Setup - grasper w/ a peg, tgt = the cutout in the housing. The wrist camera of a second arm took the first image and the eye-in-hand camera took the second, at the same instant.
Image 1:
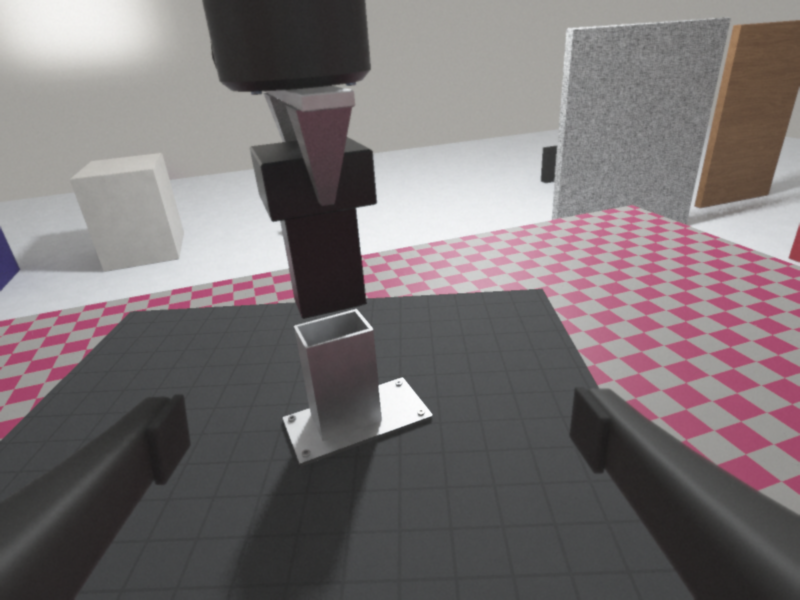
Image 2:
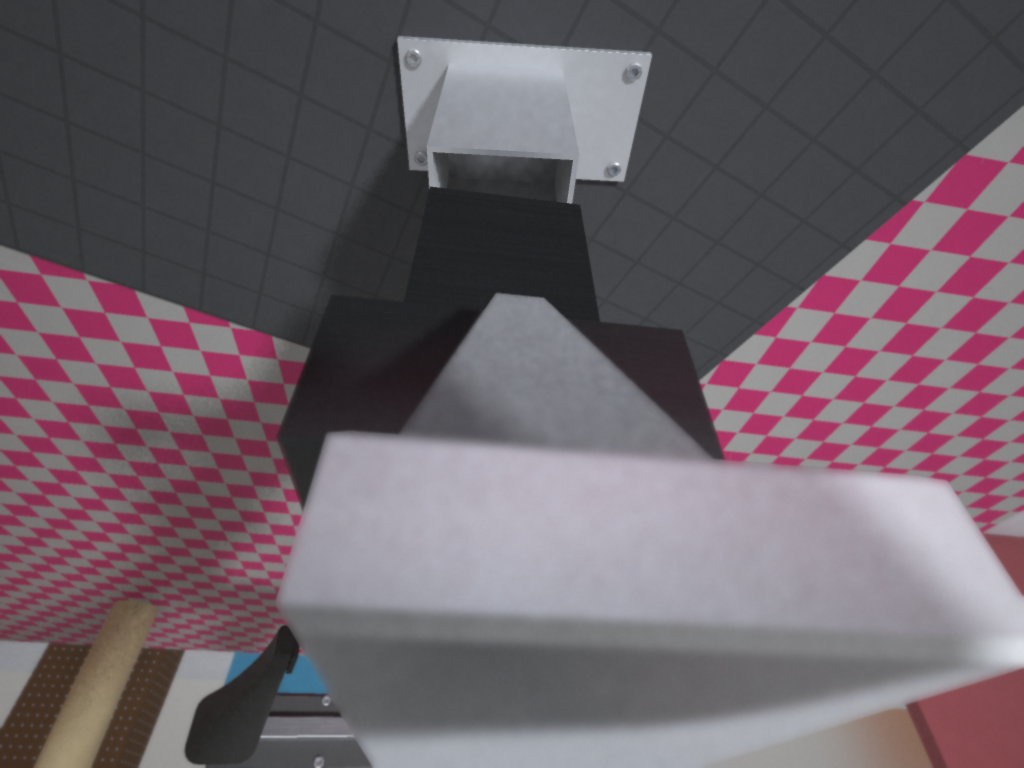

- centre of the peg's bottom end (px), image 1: (330, 303)
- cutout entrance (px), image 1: (332, 327)
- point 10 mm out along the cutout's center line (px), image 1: (330, 313)
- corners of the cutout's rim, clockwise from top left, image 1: (296, 326), (355, 310), (369, 328), (307, 346)
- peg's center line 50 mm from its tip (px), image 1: (318, 223)
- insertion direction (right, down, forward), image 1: [0.06, 0.88, 0.46]
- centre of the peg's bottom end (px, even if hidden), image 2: (500, 237)
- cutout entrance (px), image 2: (501, 200)
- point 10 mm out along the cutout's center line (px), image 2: (500, 218)
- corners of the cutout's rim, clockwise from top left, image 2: (432, 152), (573, 159), (561, 243), (437, 237)
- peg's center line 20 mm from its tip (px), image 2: (499, 282)
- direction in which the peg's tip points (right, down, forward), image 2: [0.00, -0.74, 0.67]
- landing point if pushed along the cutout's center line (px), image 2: (501, 205)
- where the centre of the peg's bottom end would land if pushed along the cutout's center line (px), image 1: (333, 328)
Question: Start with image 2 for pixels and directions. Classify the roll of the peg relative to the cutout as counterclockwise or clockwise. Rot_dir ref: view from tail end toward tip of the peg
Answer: clockwise
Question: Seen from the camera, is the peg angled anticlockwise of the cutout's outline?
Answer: No
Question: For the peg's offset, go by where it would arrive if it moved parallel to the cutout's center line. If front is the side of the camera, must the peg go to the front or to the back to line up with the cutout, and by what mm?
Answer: To the front, 1 mm.
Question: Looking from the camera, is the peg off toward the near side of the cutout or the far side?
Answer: Far side
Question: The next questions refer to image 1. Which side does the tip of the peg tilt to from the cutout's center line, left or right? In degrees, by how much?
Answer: 0°
